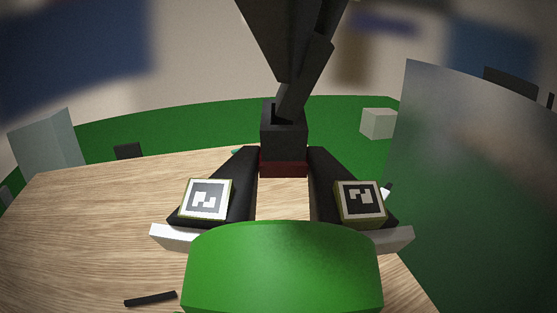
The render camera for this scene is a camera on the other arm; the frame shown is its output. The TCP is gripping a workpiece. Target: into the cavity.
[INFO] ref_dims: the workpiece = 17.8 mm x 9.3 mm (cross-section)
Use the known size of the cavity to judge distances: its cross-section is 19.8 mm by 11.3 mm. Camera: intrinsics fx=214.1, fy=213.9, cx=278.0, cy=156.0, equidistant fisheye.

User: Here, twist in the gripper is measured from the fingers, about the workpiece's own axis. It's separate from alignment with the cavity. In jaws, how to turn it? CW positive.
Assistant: +26°
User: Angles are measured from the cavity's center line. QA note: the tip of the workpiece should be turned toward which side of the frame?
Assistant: Right
